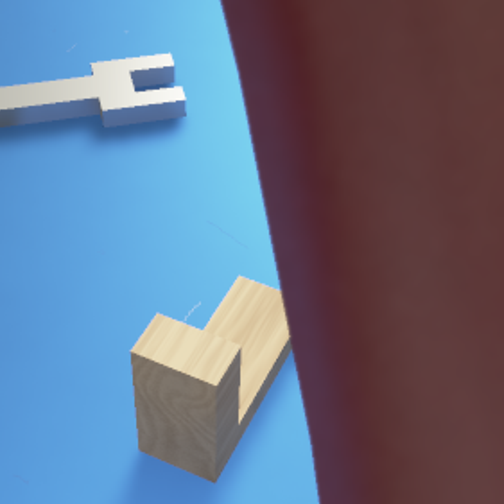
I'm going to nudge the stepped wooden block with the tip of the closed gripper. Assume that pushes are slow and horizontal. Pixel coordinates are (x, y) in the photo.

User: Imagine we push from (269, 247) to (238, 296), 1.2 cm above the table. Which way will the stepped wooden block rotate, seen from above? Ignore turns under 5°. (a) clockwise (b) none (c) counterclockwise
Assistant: b
